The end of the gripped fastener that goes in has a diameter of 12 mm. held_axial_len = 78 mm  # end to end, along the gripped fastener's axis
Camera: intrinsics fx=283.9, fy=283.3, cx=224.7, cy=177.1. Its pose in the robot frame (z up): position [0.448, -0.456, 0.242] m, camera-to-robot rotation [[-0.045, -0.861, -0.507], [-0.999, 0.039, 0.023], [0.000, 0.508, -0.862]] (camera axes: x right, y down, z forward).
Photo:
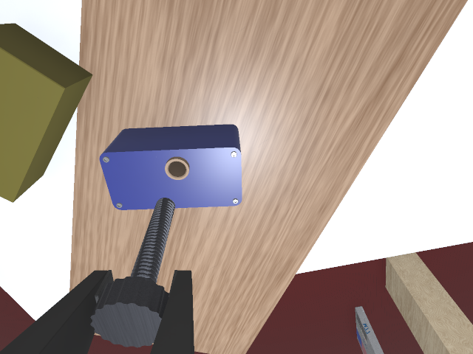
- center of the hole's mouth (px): [177, 169]
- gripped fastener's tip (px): [165, 205]
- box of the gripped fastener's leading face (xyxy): [156, 197, 175, 212]
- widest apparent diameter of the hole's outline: 18 px
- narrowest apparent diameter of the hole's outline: 15 px
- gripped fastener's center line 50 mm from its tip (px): [146, 268]
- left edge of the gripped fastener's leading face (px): [156, 202]
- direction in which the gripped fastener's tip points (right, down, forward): [0.00, -0.51, 0.86]
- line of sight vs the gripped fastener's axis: 38 degrees
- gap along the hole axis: 46 mm
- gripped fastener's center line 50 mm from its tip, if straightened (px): [146, 268]
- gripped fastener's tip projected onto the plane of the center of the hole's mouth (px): [176, 168]

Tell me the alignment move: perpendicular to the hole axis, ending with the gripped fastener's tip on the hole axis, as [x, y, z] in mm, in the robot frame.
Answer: [-0.7, 0.0, 0.0]

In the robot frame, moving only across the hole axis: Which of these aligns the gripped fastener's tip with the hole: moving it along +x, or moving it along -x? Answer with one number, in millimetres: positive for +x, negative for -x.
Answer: -1

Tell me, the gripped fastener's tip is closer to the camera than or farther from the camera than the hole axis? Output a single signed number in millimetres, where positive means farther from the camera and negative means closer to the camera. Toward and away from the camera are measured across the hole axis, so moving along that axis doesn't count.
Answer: -1

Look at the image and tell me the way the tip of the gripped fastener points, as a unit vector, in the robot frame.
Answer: [0.00, 0.00, -1.00]

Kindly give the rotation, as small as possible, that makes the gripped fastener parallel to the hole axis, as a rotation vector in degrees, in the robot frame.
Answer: [0, 0, 0]
